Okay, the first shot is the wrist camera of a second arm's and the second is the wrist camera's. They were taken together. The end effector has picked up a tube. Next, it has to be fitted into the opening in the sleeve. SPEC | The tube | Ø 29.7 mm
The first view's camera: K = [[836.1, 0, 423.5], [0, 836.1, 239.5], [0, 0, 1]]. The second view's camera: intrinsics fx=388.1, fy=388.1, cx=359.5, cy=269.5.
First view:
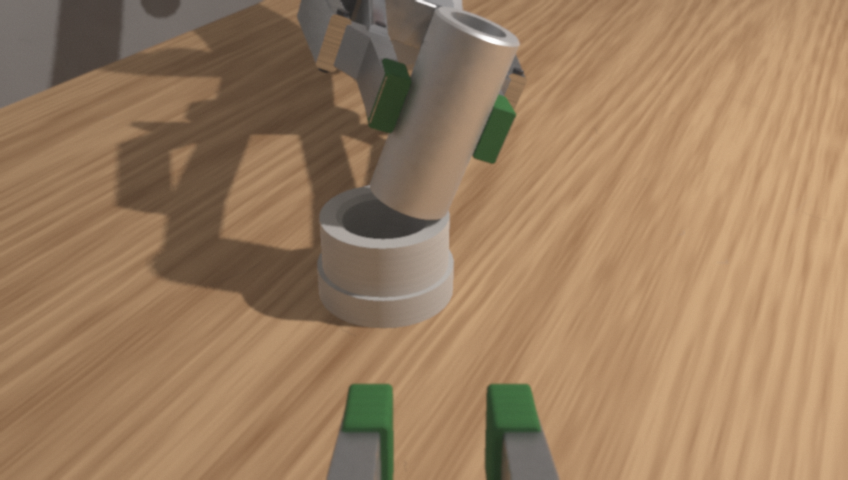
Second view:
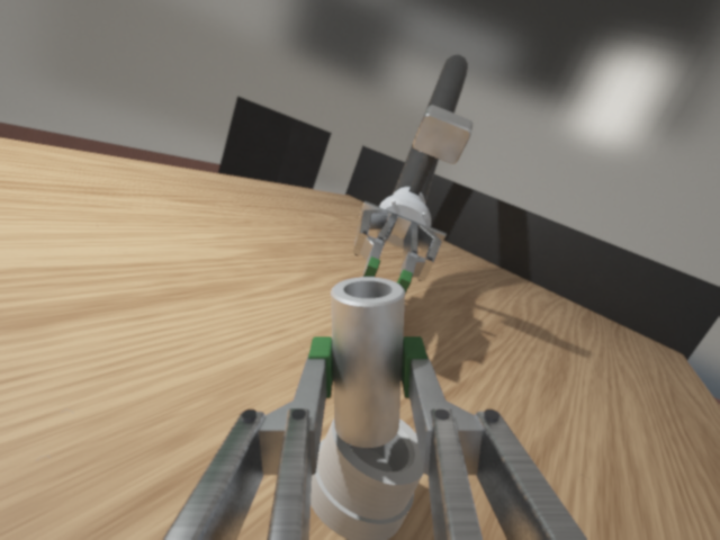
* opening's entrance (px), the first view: [384, 214]
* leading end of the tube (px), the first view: [408, 197]
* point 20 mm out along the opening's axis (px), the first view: [383, 164]
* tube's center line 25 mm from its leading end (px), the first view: [433, 136]
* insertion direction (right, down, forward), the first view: [-0.01, 0.86, 0.52]
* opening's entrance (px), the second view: [379, 440]
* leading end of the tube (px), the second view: [366, 423]
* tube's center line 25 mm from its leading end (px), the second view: [367, 376]
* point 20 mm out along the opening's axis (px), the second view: [396, 406]
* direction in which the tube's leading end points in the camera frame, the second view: [0.00, 0.95, 0.32]
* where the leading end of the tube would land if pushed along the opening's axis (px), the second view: [361, 434]
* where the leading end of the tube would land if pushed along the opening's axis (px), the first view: [409, 213]
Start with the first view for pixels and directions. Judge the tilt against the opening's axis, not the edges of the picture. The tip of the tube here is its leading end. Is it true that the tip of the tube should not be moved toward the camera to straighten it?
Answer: Yes
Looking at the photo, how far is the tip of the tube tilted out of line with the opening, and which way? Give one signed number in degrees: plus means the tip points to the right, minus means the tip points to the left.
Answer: -20°
